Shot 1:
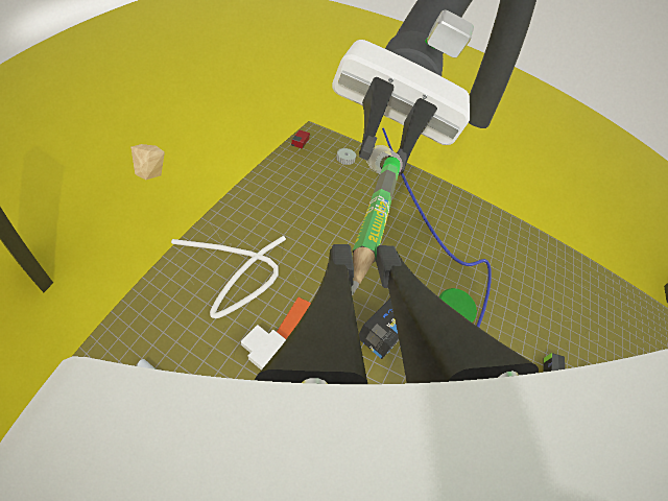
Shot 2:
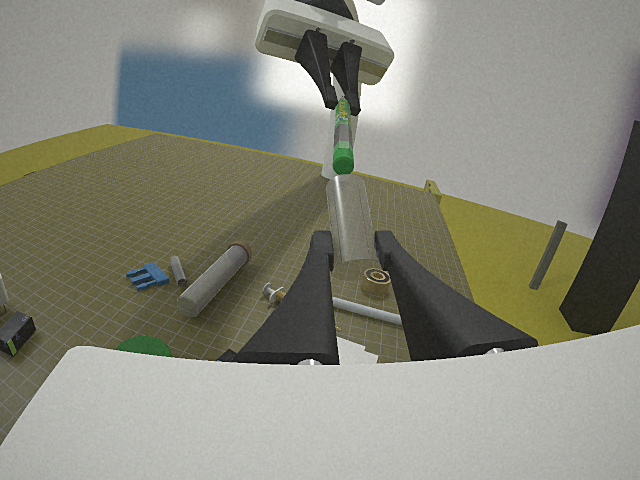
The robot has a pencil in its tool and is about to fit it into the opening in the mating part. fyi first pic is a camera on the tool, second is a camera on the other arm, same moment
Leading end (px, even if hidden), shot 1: (392, 163)
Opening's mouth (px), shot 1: (388, 164)
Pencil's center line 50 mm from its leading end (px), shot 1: (381, 200)
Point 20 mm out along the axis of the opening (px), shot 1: (394, 168)
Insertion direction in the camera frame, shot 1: [0.00, -0.31, 0.95]
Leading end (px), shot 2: (343, 167)
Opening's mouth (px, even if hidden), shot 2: (345, 186)
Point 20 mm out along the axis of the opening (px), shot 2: (340, 155)
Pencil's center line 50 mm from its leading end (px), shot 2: (343, 129)
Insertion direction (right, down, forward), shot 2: [0.07, 0.86, -0.51]
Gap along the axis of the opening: 10 mm
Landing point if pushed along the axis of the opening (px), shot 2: (345, 184)
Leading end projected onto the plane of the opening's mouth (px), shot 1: (389, 162)
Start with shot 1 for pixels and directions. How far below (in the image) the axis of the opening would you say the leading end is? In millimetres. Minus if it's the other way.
-2
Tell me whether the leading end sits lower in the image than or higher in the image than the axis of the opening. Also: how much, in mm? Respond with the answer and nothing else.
Higher, 2 mm
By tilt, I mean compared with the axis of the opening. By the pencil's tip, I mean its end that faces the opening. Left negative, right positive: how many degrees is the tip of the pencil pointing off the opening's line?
15°
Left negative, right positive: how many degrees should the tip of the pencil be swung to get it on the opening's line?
-15°
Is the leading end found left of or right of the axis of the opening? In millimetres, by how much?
Right, 1 mm
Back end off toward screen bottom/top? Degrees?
Toward screen bottom, 16°
